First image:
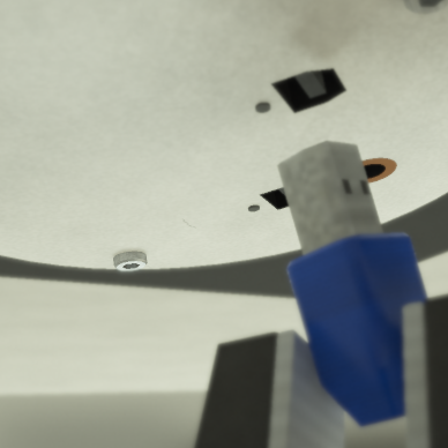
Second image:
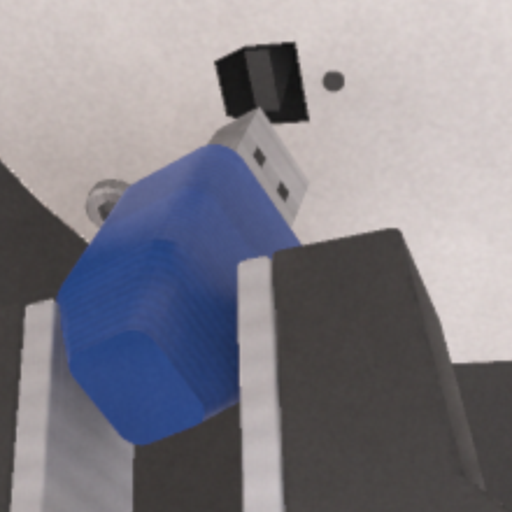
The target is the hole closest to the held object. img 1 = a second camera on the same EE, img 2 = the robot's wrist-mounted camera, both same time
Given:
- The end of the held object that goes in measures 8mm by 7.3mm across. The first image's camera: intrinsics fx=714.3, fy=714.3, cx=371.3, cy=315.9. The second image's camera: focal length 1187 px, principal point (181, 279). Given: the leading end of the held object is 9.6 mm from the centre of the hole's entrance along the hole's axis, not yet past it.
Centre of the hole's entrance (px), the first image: (311, 89)
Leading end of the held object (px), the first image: (320, 153)
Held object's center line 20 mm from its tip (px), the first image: (366, 312)
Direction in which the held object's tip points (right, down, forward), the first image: [-0.28, -0.96, 0.07]
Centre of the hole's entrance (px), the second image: (261, 85)
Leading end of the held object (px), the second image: (250, 161)
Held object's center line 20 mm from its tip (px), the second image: (189, 284)
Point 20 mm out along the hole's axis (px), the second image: (221, 219)
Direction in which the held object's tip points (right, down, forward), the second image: [0.27, -0.53, 0.81]
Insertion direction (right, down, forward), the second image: [0.21, -0.65, 0.73]
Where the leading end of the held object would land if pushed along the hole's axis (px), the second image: (267, 102)
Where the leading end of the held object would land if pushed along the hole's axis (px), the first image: (304, 83)
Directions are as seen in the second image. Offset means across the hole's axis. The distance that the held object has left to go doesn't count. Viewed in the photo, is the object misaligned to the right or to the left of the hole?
Right
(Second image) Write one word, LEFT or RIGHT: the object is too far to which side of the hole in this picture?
RIGHT
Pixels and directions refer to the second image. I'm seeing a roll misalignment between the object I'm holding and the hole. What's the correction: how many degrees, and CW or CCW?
25° CW
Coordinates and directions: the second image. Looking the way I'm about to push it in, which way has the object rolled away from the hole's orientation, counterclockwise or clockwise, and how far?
Counterclockwise, 25°.
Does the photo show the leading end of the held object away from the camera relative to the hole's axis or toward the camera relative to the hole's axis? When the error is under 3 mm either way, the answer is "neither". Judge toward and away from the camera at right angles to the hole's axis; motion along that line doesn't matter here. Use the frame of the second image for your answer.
neither
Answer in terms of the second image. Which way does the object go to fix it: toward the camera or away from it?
Toward the camera, 1.5 mm.
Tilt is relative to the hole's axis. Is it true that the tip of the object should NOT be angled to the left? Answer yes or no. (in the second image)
no
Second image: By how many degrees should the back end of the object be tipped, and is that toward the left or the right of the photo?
5°, toward the right.
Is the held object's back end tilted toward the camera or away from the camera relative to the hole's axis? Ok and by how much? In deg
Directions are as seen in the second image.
Toward, 7°
